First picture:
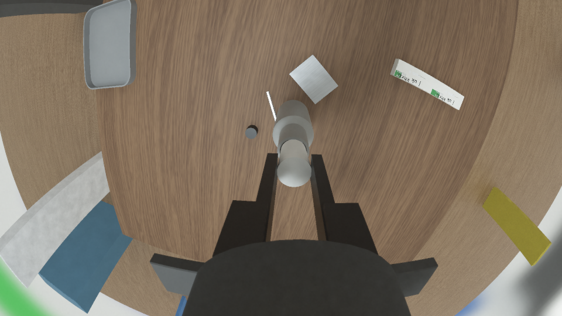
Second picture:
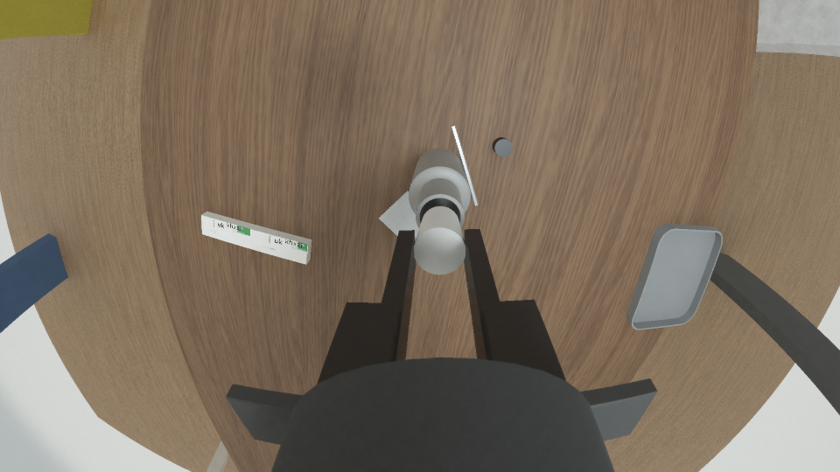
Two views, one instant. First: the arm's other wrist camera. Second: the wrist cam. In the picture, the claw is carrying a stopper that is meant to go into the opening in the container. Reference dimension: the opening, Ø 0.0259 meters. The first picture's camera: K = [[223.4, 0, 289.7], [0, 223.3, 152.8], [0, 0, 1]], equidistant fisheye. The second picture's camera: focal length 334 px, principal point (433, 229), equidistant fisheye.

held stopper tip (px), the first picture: (293, 150)
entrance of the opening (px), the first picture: (293, 151)
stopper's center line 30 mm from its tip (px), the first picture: (294, 166)
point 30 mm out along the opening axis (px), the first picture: (293, 166)
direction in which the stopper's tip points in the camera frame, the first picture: [-0.01, -0.43, 0.90]
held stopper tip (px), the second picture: (440, 223)
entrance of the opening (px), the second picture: (440, 217)
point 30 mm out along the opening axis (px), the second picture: (440, 237)
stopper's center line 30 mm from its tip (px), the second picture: (439, 244)
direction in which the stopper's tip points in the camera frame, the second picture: [0.03, -0.38, 0.93]
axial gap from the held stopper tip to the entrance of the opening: 3.9 mm
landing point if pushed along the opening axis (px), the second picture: (440, 221)
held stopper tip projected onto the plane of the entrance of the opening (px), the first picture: (293, 149)

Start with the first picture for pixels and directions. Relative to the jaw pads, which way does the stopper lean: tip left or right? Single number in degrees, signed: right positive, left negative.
-1

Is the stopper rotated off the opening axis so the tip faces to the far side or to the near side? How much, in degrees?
near side, 1°

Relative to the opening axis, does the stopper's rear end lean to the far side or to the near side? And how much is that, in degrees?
far side, 1°

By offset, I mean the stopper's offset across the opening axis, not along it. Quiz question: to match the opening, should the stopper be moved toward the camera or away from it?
Away from it

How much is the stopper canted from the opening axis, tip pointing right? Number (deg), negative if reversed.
-1

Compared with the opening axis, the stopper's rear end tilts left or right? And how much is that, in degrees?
right, 1°
